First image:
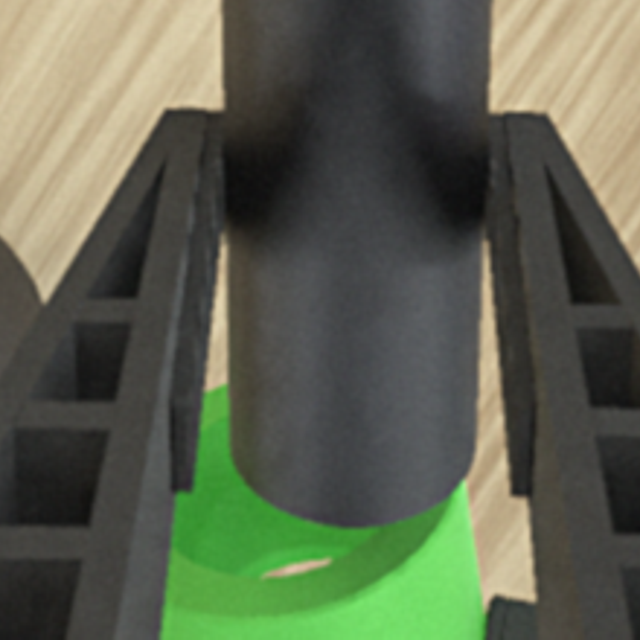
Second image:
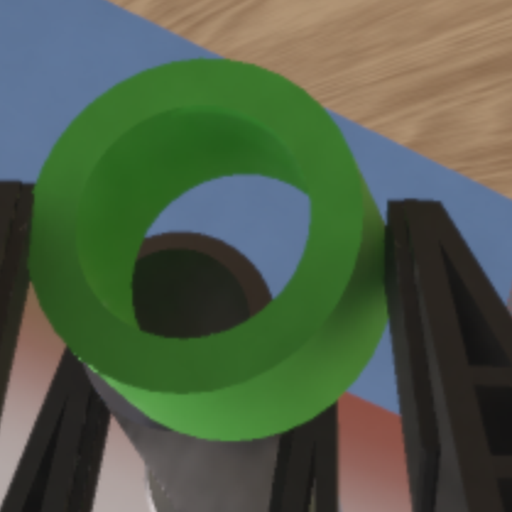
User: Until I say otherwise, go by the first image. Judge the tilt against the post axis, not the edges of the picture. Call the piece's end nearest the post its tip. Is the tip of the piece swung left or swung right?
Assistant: It's swung left.

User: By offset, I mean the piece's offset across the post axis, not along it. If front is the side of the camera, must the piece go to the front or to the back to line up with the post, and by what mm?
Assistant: To the front, 3.1 mm.

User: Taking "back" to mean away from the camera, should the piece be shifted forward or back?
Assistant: forward

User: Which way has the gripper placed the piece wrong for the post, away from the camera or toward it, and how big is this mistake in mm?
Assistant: Away from the camera, 3.1 mm.

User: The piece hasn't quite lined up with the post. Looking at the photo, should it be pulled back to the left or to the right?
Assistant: It should be pulled back to the right.

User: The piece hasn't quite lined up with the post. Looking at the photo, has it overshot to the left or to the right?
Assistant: It has overshot to the left.
